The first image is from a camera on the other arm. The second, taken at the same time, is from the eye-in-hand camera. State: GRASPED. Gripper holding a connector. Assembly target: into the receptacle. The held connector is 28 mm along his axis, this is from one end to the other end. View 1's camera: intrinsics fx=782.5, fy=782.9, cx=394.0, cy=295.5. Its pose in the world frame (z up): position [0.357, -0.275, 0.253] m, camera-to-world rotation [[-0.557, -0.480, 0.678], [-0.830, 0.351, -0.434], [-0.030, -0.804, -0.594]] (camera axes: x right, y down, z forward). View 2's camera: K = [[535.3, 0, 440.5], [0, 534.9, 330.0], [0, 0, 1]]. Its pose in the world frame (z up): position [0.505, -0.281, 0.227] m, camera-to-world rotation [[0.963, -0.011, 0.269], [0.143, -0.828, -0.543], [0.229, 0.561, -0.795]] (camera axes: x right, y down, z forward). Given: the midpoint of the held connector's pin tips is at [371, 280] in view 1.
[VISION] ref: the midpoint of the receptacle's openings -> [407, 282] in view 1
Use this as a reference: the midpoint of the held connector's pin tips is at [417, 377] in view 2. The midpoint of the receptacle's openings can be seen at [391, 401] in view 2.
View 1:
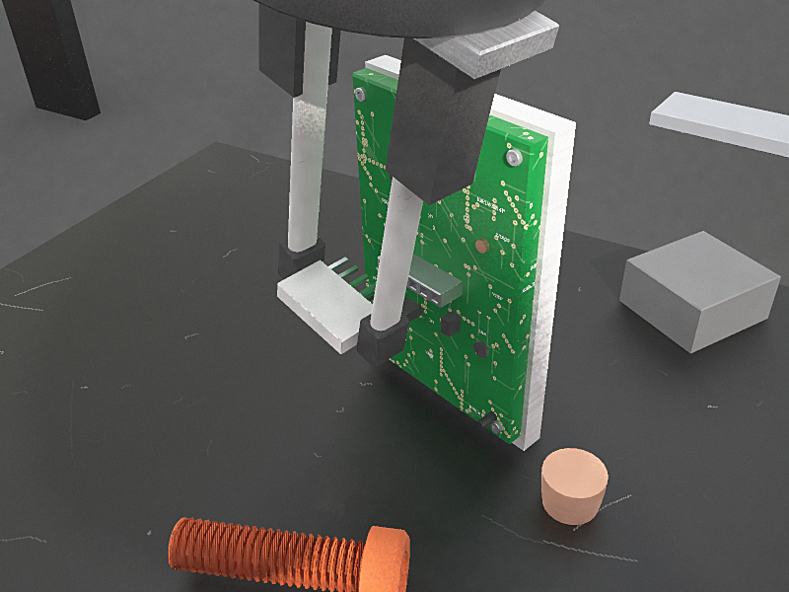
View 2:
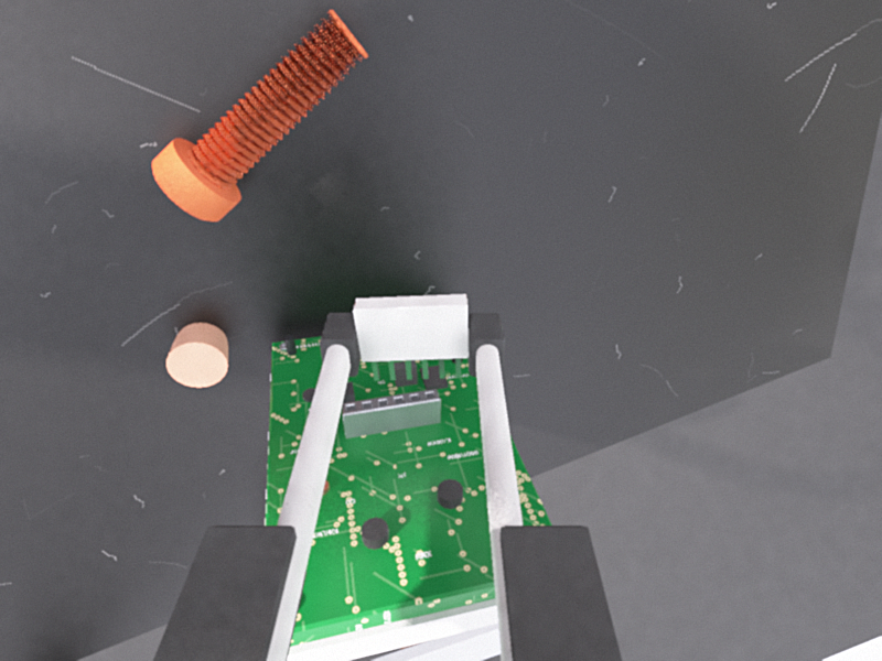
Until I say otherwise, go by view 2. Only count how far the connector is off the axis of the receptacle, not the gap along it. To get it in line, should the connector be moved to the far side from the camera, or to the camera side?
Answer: To the camera side, 1.1 mm.
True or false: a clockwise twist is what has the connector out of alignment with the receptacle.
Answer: True
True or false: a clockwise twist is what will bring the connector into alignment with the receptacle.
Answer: False
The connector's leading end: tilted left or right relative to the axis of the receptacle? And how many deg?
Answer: Right, 3°
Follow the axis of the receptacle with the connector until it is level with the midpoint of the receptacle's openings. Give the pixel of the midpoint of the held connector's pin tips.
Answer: [418, 397]
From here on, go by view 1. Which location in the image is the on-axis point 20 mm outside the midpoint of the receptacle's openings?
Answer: [362, 307]
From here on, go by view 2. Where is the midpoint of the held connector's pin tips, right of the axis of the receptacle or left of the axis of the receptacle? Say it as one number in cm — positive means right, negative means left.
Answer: 0.88
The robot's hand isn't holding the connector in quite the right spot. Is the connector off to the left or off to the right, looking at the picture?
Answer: It's off to the right.
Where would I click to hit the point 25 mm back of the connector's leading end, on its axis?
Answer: [411, 310]
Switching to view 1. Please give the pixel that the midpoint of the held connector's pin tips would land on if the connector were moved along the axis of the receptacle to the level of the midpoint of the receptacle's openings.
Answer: [389, 270]
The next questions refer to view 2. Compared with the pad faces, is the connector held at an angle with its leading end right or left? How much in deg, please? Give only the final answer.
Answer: Right, 3°
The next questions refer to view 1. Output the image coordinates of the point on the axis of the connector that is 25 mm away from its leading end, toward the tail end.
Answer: [315, 314]
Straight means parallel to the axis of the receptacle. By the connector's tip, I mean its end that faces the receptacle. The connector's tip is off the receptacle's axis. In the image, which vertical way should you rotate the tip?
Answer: Down
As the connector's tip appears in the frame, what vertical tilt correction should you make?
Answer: Tip tilted down
